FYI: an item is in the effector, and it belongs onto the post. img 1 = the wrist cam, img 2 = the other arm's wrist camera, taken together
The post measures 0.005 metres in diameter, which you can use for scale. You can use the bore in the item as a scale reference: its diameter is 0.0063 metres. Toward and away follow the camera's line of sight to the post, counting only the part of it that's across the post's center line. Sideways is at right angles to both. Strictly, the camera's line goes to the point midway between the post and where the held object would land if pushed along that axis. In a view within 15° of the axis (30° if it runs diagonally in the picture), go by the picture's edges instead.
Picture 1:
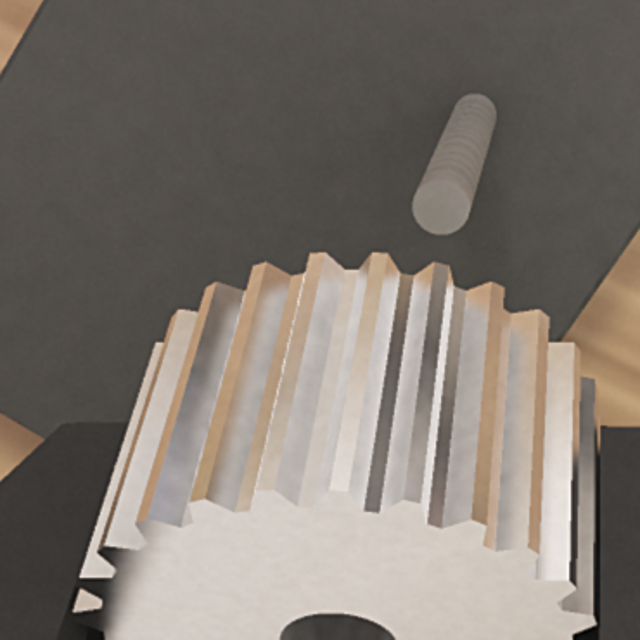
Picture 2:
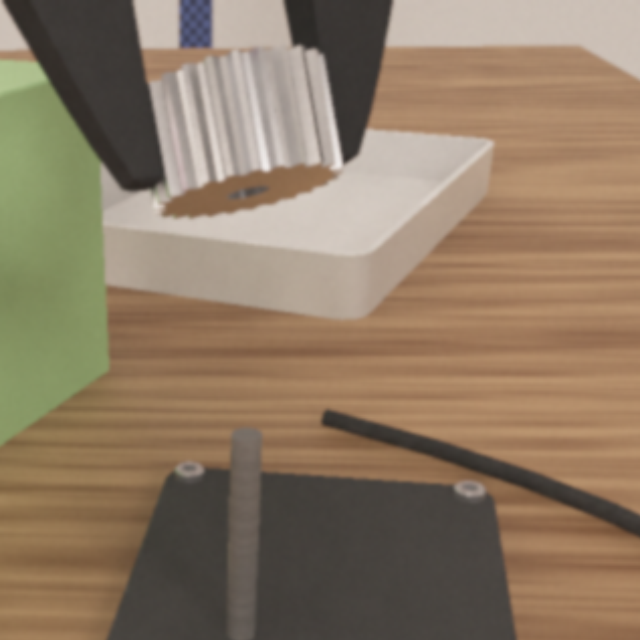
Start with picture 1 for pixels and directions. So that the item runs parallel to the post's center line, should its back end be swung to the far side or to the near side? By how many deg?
27° to the near side
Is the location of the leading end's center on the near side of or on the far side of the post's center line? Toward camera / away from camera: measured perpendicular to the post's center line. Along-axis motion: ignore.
Far side
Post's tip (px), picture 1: [441, 207]
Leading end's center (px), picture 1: [376, 410]
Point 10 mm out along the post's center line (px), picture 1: [428, 240]
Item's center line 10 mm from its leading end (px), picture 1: [353, 553]
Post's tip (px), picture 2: [246, 434]
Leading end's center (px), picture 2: [247, 192]
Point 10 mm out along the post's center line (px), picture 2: [248, 376]
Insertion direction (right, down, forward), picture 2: [0.02, 0.85, 0.53]
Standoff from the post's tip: 38 mm
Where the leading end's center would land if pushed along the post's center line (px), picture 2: [241, 428]
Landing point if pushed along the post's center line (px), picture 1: [438, 233]
